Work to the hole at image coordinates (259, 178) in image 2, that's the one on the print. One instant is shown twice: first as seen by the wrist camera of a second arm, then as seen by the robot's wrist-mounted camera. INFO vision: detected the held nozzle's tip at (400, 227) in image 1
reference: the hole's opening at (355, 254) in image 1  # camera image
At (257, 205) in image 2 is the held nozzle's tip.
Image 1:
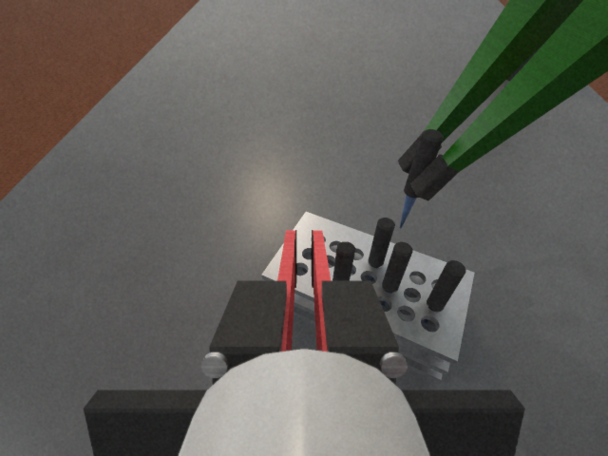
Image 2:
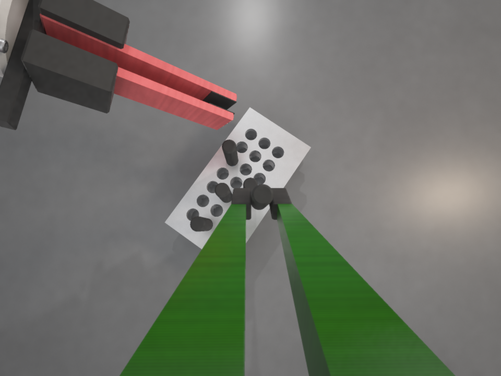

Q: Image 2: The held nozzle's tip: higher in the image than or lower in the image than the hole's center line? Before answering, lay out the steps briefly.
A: Tip at (257, 205), hole at (259, 178)
Gap along the axis ≈ 24.5 mm
Pushed straight in, it lands at (256, 207)
Its miss has a component of 29.1 px down in the image
Scale that way ≈ 1.28 px/mm
Offset = 29.1 / 1.28 = 22.7 mm
So: lower
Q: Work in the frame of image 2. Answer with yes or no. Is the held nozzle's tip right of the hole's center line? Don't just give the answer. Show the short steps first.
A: Tip at (257, 205), hole at (259, 178)
Gap along the axis ≈ 24.5 mm
Pushed straight in, it lands at (256, 207)
Its miss has a component of 3.6 px left
Scale that way ≈ 1.29 px/mm
Offset = 3.6 / 1.29 = 2.8 mm
So: no
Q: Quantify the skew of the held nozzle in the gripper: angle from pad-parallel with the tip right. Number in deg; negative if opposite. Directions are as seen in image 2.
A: 0
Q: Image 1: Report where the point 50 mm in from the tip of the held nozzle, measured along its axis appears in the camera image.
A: (425, 156)
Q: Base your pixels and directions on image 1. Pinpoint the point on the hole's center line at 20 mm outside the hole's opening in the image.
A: (360, 233)
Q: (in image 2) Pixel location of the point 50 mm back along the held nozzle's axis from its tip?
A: (261, 197)
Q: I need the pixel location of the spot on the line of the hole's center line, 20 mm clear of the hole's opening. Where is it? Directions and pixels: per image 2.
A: (260, 173)
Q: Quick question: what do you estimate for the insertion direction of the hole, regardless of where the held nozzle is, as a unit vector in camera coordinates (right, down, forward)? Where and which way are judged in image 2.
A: [-0.01, 0.16, 0.99]
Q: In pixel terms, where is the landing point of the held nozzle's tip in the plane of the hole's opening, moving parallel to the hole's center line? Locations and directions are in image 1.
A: (392, 253)
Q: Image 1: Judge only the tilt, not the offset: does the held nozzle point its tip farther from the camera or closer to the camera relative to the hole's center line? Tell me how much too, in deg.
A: closer, 1°
